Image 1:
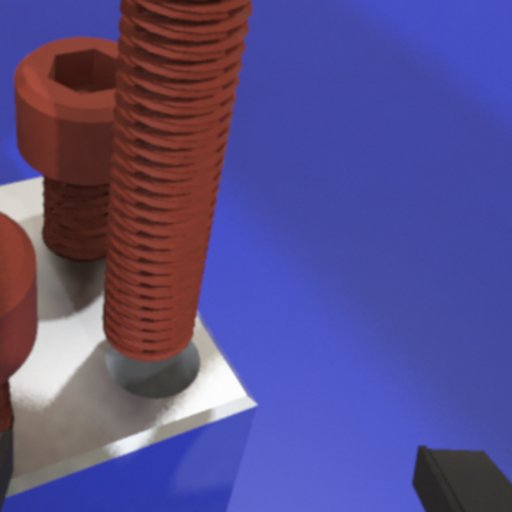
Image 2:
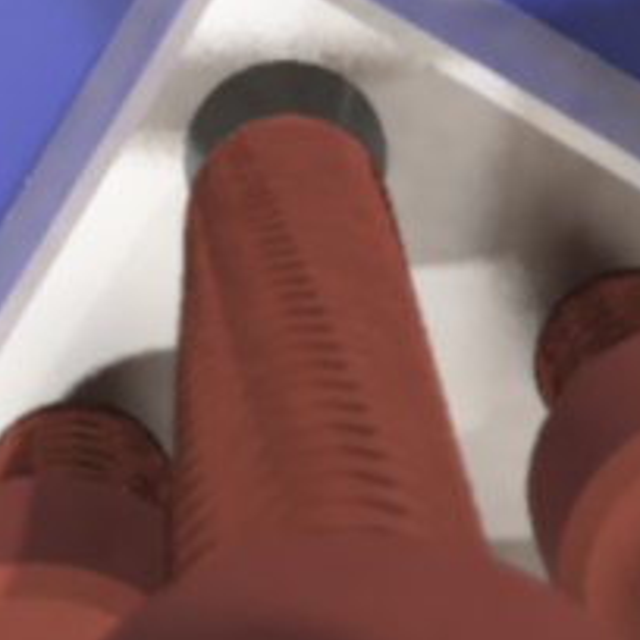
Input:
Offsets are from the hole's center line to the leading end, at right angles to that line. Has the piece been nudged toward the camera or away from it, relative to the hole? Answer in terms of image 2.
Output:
Away from it
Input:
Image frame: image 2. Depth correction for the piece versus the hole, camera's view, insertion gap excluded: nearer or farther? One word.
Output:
nearer
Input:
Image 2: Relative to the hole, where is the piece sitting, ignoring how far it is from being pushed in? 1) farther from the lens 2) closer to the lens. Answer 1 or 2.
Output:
1
